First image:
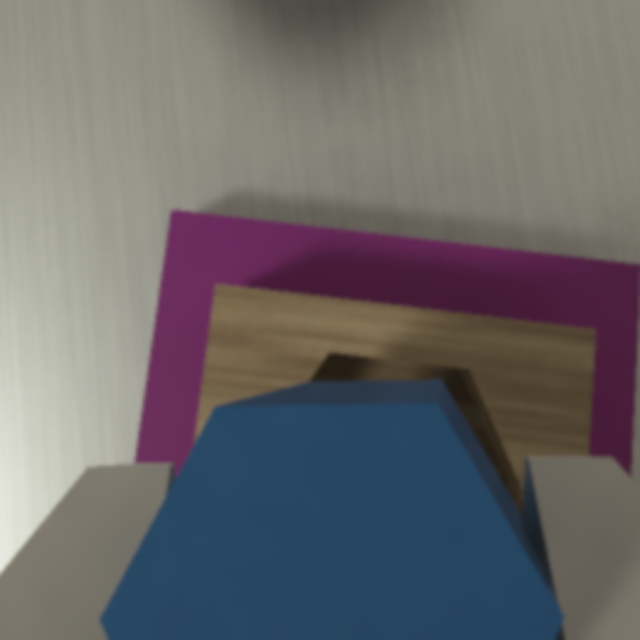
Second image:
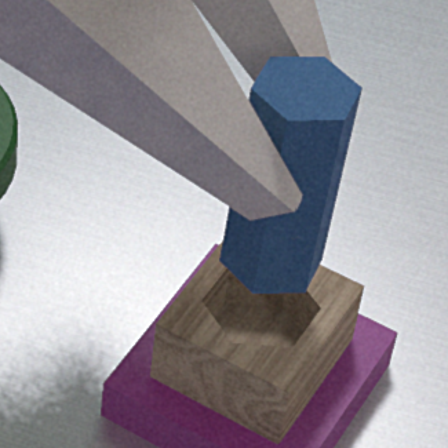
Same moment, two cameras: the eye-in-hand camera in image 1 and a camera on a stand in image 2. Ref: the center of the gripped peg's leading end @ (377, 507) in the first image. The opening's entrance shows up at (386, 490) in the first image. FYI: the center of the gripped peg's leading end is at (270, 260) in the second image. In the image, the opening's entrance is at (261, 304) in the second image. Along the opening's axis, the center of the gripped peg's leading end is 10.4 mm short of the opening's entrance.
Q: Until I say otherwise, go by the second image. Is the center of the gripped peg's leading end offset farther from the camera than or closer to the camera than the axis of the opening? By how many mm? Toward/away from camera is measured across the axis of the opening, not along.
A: 0.8 mm farther
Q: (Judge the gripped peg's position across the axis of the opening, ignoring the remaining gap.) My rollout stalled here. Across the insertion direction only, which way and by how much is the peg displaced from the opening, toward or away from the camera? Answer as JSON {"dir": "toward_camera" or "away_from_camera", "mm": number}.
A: {"dir": "away_from_camera", "mm": 0.8}
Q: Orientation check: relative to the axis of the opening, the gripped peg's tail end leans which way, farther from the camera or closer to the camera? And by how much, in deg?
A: 3.7° farther
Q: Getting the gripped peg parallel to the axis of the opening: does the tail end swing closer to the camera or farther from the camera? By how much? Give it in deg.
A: 3.7° closer
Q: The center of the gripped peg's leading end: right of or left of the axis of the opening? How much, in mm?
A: 0.3 mm right
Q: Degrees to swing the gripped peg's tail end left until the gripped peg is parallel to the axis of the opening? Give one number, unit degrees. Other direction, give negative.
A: 1.4
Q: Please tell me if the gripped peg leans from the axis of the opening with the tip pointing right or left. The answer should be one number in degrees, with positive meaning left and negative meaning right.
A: 1.4
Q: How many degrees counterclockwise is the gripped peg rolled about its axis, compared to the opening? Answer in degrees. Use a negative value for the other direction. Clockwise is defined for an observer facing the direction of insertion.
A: 7.6
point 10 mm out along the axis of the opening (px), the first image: (391, 508)
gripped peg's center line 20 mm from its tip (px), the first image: (357, 552)
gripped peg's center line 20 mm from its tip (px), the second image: (289, 170)
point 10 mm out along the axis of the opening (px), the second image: (267, 265)
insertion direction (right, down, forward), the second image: [0.01, 0.73, 0.69]
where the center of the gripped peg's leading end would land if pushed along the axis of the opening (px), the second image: (263, 301)
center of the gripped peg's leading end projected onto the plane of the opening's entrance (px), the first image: (374, 489)
